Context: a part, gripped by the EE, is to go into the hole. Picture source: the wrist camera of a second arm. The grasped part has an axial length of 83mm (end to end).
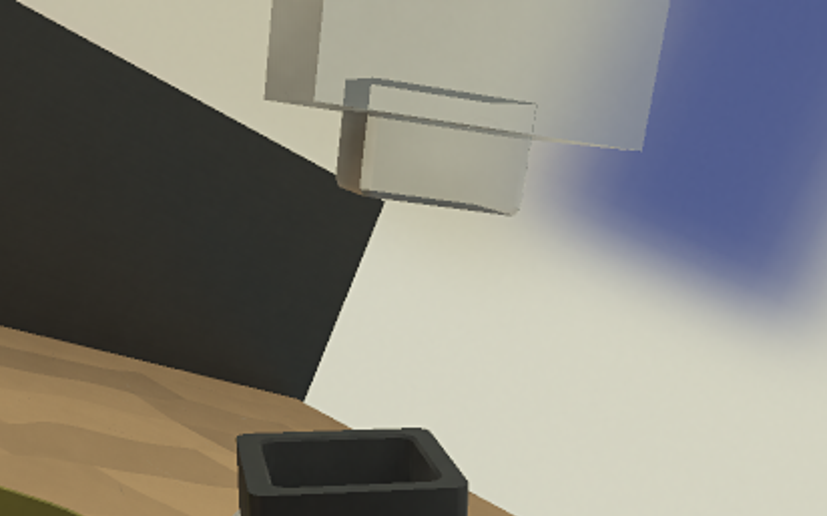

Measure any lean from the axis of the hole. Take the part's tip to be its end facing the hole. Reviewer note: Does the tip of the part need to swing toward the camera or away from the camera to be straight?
The tip needs to swing 2.7° away from the camera.

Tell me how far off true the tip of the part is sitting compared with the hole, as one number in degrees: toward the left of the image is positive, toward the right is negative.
6.6°

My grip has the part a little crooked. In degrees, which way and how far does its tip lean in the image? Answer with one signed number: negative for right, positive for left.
6.6°

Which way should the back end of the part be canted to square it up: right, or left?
It should be canted left.

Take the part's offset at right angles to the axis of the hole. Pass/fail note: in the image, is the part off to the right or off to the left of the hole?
Off to the right

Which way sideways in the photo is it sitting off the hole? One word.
right

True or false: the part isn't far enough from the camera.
False

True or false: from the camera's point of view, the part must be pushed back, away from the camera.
False
